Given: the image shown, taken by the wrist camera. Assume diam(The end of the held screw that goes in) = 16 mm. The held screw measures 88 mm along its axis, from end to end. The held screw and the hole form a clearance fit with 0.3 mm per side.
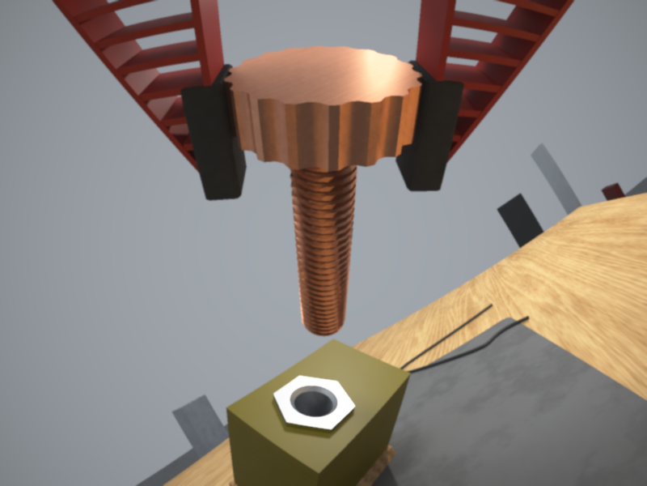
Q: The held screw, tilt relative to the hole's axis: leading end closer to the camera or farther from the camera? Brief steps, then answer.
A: If it were straight, the held screw would be seen about 60° from end-on
It's seen about 32° from end-on
Its tail end leans 60 - 32 = 28° closer to the camera, so its leading end points farther from the camera
Answer: Farther
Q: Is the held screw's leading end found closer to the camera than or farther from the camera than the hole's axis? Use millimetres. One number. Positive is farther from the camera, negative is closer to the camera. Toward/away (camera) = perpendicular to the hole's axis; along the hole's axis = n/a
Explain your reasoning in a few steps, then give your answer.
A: Leading end at (323, 318), hole at (313, 400)
Gap along the axis ≈ 41.1 mm
Pushed straight in, it lands at (314, 400)
Its miss has a component of 0.1 px closer to the camera
Scale that way ≈ 1.57 px/mm
Offset = 0.1 / 1.57 = 0.1 mm
Answer: -0.1
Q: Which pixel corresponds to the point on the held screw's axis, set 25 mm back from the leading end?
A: (323, 275)
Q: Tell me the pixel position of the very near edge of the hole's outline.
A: (312, 413)
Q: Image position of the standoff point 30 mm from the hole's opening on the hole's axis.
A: (320, 343)
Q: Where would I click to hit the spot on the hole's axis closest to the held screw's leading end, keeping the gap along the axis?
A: (323, 318)
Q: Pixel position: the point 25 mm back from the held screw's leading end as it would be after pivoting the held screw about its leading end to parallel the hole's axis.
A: (330, 254)
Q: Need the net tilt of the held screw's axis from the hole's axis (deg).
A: 29
